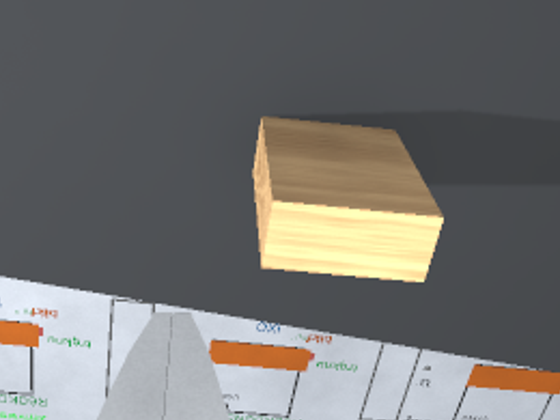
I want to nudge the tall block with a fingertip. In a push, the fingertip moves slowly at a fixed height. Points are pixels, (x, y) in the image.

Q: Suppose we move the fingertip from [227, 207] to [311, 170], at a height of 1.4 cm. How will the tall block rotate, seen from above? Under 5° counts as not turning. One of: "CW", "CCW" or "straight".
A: CW
